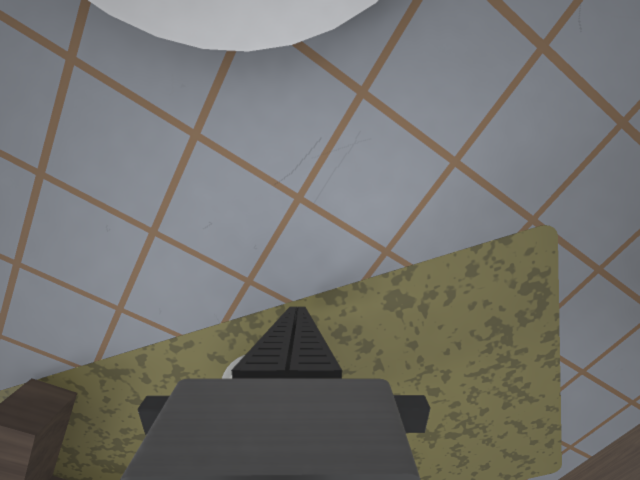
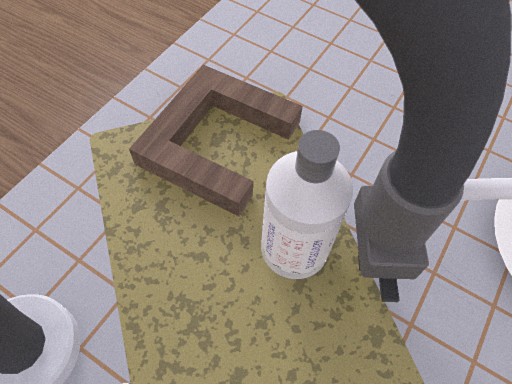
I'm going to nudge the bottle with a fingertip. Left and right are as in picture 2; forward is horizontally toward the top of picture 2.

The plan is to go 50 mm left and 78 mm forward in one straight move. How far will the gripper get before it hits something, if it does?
About 15 mm
